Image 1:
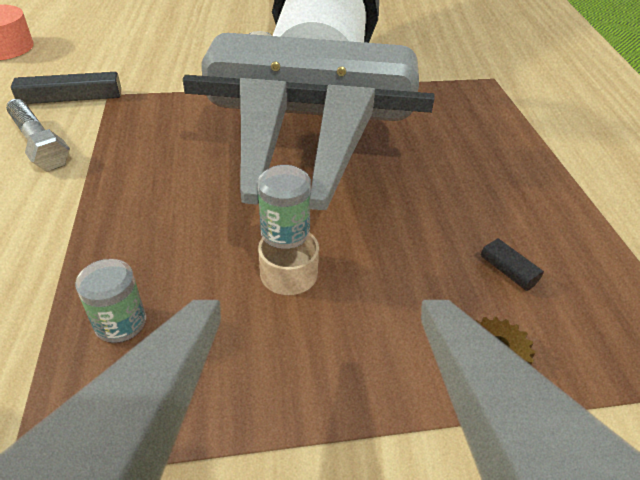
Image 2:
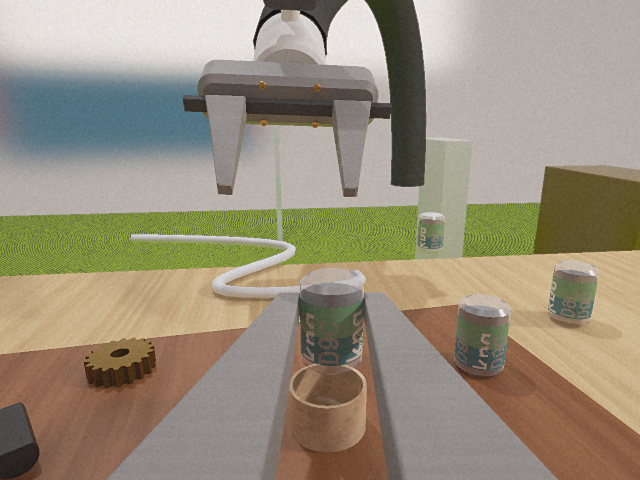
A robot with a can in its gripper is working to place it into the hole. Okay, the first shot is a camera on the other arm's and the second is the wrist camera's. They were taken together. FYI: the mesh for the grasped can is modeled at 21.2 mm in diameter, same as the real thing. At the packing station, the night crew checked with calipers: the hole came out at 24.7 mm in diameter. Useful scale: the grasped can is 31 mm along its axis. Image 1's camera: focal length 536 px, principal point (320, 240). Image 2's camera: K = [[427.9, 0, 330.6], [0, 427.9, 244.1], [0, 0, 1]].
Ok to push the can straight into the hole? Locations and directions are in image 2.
Not yet. Move the can 1.3 mm left. Then push it straight in.
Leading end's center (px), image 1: (285, 234)
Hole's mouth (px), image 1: (288, 247)
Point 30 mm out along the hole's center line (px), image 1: (288, 195)
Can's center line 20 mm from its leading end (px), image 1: (284, 199)
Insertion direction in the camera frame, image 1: [-0.03, 0.72, 0.69]
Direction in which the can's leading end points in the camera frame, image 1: [-0.03, 0.72, 0.69]
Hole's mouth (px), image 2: (327, 383)
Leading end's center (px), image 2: (331, 360)
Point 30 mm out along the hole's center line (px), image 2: (327, 304)
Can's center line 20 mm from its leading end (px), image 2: (331, 308)
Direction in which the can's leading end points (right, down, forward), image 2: [0.00, 0.96, 0.28]
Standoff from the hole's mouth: 8.4 mm
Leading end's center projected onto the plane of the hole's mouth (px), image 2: (331, 381)
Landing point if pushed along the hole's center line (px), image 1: (285, 248)
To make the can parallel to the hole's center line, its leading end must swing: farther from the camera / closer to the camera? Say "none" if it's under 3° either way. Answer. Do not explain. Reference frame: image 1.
none
